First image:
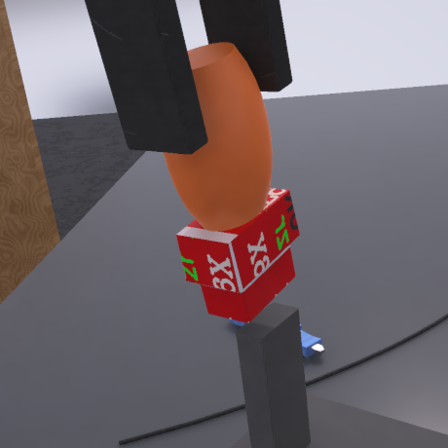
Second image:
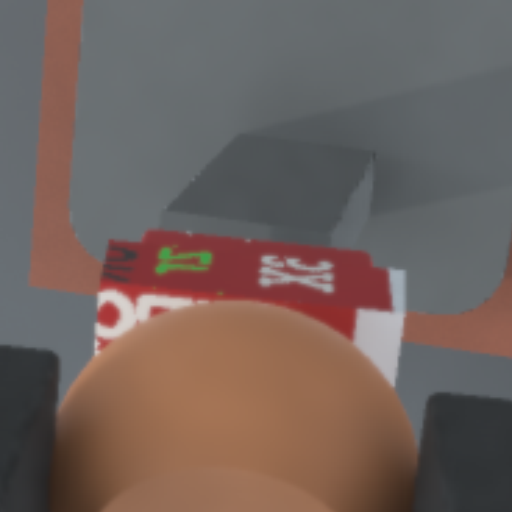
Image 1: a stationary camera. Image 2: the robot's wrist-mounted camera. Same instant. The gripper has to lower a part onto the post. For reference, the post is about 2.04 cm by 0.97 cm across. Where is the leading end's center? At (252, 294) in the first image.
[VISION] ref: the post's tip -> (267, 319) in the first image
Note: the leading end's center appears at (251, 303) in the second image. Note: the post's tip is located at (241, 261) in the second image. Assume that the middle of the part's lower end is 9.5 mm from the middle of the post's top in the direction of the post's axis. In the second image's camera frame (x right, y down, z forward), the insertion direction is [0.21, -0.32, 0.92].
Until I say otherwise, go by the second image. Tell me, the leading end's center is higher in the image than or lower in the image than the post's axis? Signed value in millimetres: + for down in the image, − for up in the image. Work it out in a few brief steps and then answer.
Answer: Leading end at (251, 303), post at (241, 261)
Gap along the axis ≈ 9.5 mm
Pushed straight on, it lands at (264, 282)
Its miss has a component of 19.6 px down in the image
Scale that way ≈ 8.23 px/mm
Offset = 19.6 / 8.23 = 2.4 mm
So: +2.4

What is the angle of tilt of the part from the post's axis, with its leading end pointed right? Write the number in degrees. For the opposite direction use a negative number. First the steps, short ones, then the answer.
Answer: Leading end at (251, 303)
50 mm back along its center line: (233, 466)
If it were straight, that would be at (155, 454)
The difference has a component of 77.1 px right
At about 11.2 px/mm, that's 77.1 / 11.2 = 6.9 mm
Its tail end leans asin(6.9 / 50) = 8° that way, so its leading end points left
So: -8

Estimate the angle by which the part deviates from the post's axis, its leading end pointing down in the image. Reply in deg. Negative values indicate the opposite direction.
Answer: -1

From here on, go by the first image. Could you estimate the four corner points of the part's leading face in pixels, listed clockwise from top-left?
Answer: (206, 314), (255, 267), (297, 275), (249, 324)

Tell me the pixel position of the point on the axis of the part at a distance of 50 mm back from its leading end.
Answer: (216, 134)

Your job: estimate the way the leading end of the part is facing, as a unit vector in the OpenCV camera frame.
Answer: [0.21, 0.83, 0.53]

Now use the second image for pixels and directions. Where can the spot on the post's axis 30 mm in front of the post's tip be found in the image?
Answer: (190, 332)

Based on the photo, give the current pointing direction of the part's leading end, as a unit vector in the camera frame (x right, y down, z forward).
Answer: [0.08, -0.34, 0.94]

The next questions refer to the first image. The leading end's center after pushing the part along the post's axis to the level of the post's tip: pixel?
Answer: (256, 322)

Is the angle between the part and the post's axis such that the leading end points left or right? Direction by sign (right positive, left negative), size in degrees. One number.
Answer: +5

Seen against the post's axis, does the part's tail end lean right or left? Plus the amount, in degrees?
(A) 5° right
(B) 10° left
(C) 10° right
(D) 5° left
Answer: D
